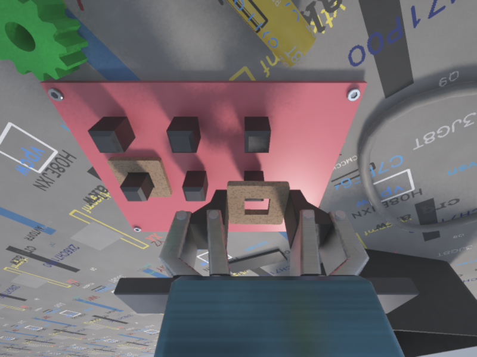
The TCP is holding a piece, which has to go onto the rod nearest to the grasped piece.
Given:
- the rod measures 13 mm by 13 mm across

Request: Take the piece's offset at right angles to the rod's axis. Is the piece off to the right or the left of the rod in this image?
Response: The right
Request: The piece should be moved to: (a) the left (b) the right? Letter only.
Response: a
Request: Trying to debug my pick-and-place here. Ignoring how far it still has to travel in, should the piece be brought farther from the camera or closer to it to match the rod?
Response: Farther
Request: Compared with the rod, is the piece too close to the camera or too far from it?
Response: Too close
